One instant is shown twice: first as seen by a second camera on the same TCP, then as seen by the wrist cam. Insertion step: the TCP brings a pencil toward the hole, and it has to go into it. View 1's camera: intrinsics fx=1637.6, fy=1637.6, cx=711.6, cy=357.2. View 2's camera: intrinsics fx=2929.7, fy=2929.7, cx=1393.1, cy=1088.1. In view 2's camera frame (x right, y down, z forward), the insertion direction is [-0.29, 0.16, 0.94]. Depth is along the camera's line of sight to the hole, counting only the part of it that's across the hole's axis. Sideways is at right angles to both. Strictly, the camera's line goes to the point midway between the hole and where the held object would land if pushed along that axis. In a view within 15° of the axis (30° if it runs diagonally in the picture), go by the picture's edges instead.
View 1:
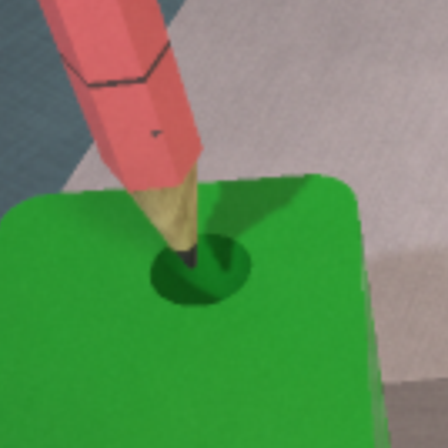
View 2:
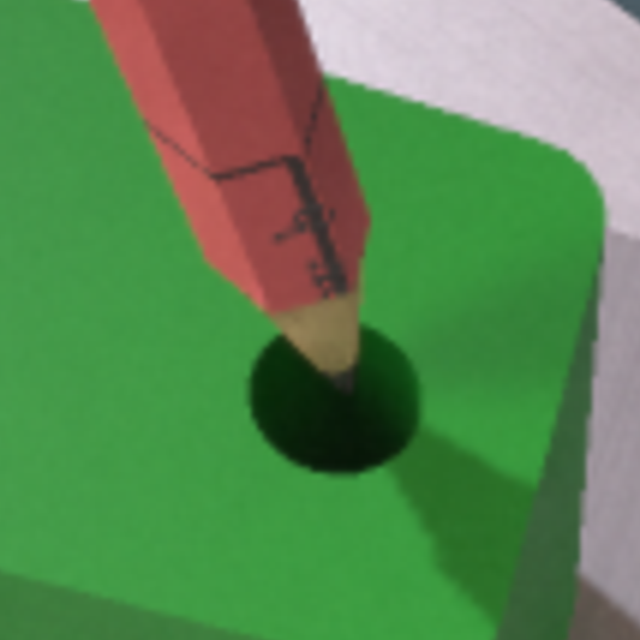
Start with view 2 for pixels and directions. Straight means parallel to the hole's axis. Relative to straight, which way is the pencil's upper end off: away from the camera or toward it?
Its upper end is off away from the camera.
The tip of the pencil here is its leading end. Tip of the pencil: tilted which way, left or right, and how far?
6.5° to the right
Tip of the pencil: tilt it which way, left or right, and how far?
6.5° to the left
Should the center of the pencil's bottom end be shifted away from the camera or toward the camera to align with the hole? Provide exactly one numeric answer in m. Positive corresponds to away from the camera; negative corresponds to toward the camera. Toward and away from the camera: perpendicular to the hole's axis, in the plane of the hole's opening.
-0.0005
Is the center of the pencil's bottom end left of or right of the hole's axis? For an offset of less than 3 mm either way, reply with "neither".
neither
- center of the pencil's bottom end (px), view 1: (192, 265)
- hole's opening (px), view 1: (200, 269)
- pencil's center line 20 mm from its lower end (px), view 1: (137, 111)
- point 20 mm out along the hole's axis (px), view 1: (155, 89)
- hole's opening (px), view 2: (336, 396)
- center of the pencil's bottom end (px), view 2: (346, 384)
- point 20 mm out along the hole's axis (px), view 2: (312, 223)
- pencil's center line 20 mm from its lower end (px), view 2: (267, 182)
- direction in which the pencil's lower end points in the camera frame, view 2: [-0.17, 0.22, 0.96]
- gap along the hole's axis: 0.0002 m
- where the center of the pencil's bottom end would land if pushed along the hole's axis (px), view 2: (346, 386)
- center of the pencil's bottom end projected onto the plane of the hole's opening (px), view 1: (192, 266)
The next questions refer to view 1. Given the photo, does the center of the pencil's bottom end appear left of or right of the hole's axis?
left
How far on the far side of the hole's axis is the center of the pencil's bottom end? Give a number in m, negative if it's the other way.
+0.0005
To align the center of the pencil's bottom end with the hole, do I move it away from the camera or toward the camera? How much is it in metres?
toward, 0.0005 m
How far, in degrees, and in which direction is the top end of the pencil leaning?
2.9° to the left
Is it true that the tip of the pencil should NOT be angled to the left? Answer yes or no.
no
